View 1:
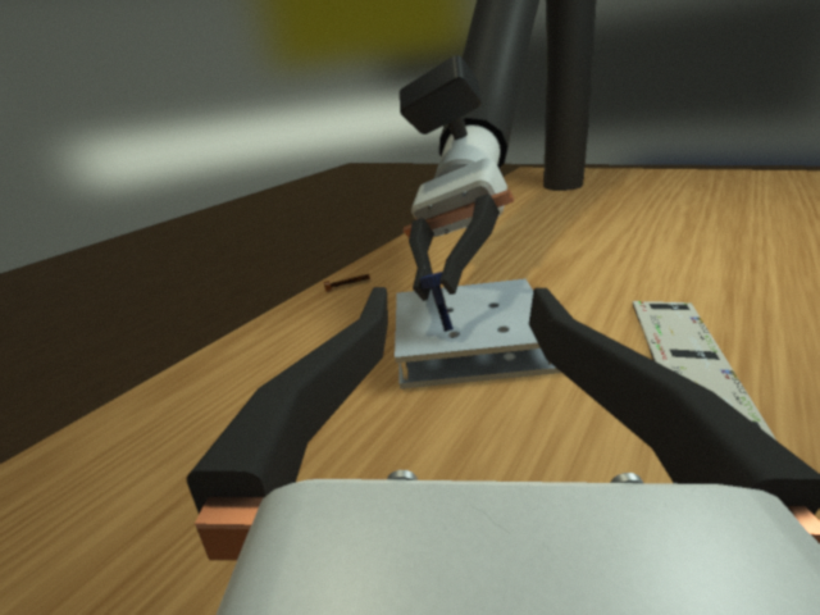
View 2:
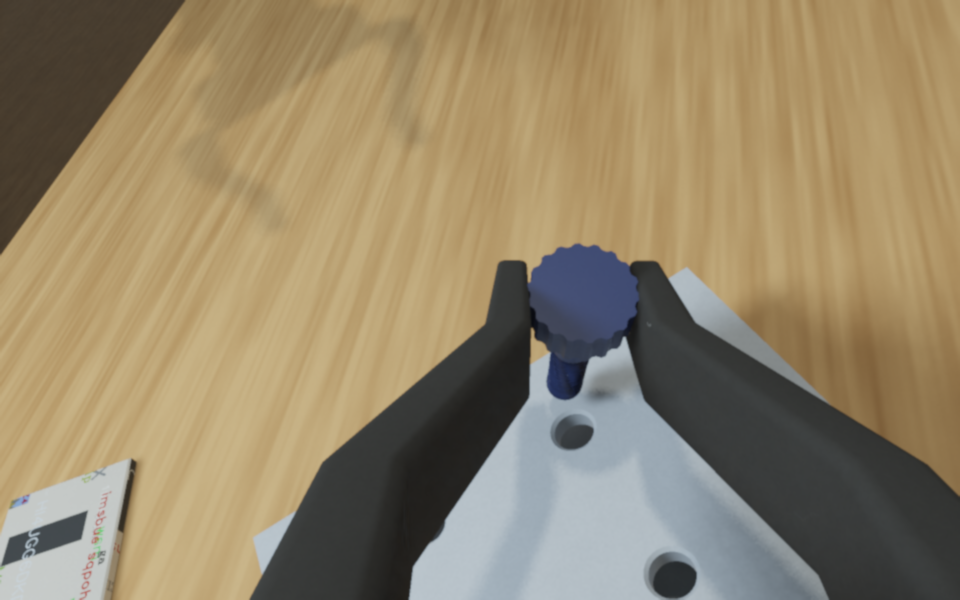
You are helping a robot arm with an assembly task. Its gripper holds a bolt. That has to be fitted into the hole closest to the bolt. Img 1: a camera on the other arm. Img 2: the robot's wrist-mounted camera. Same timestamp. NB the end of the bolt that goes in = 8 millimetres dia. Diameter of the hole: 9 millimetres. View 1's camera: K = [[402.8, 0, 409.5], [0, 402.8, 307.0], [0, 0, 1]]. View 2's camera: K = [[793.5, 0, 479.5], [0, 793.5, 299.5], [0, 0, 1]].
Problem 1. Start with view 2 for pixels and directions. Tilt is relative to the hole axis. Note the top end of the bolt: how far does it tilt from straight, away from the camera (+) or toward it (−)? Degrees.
-19.9°
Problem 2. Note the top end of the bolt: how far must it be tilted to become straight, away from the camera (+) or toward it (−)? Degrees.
19.9°
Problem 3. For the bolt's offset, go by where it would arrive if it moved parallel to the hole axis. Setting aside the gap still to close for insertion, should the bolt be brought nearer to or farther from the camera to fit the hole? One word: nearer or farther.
nearer
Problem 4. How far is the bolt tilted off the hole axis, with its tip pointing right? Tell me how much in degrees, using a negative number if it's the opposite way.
-13.1
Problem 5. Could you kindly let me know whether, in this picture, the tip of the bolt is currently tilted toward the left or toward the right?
The tip is tilted toward the left.
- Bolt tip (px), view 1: (448, 330)
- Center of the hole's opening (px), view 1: (453, 334)
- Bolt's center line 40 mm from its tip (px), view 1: (433, 279)
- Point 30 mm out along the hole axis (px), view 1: (450, 300)
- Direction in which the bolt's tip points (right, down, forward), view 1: [0.30, 0.95, 0.13]
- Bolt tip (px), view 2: (564, 384)
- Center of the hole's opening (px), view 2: (573, 429)
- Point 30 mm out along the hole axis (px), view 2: (532, 351)
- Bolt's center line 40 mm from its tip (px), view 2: (581, 300)
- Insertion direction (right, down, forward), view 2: [0.35, 0.62, 0.70]
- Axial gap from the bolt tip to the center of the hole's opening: 0.80 cm
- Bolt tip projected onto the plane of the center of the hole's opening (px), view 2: (573, 403)
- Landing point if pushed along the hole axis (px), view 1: (449, 338)
